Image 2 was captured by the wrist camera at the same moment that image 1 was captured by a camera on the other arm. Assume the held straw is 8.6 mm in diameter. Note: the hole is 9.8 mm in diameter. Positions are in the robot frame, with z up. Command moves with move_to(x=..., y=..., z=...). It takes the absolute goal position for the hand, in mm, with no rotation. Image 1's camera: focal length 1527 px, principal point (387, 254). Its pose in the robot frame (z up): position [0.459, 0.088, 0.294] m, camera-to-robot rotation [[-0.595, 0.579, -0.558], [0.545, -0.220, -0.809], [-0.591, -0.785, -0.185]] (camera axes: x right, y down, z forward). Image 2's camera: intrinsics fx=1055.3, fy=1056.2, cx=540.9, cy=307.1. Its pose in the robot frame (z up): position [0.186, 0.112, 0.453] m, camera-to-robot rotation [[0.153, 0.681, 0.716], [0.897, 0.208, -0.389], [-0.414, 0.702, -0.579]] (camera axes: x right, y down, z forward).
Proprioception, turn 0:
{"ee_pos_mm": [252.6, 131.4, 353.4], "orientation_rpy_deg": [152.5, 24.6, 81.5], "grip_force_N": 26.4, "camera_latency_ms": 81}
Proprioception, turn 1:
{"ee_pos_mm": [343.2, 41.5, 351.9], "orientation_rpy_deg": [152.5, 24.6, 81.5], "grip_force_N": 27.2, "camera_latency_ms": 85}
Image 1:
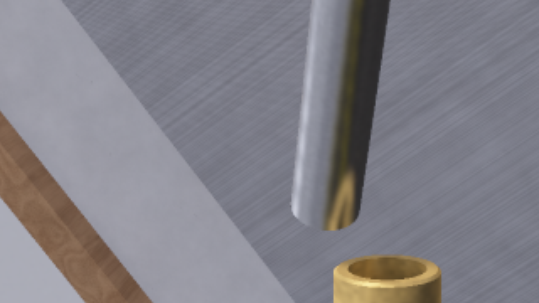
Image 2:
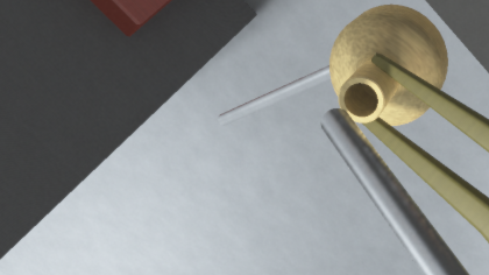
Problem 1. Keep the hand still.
move_to(x=343.2, y=41.5, z=351.9)
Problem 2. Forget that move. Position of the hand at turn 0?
[252.6, 131.4, 353.4]
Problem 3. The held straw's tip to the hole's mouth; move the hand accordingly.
move_to(x=342.9, y=43.6, z=341.3)
